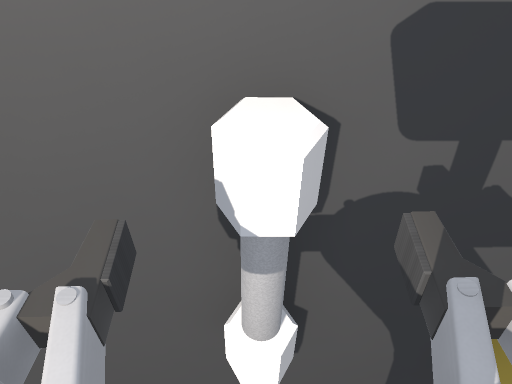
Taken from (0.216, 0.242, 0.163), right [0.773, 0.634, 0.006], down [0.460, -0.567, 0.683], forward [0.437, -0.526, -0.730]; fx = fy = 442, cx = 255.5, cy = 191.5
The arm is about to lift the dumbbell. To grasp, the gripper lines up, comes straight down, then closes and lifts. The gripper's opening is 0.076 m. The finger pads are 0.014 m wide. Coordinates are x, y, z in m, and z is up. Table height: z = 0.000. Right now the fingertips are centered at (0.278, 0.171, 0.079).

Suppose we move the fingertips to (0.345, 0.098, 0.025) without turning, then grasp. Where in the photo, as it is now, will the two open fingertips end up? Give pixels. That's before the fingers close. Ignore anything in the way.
(197, 282) and (341, 279)

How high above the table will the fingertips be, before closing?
0.025 m

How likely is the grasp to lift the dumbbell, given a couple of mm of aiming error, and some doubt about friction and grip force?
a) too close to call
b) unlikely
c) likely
a
